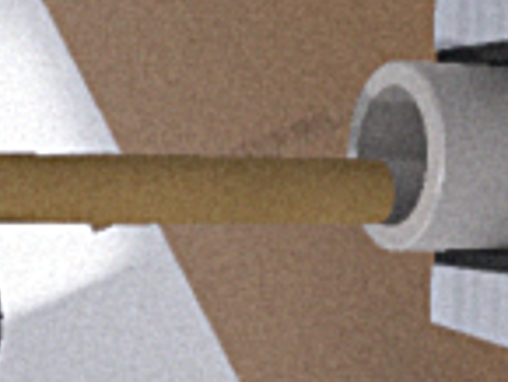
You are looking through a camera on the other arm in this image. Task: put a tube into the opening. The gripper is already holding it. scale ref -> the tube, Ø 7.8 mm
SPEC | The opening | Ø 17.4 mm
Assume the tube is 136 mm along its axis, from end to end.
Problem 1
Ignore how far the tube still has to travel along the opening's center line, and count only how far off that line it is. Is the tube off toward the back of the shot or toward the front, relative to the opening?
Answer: Toward the front
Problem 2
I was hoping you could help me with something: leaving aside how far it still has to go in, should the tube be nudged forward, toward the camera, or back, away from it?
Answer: back
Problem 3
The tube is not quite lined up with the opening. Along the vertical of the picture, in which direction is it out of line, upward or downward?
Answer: Downward
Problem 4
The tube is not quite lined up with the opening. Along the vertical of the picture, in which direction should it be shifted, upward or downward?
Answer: Upward
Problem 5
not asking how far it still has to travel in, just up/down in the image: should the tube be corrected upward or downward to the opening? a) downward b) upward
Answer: b
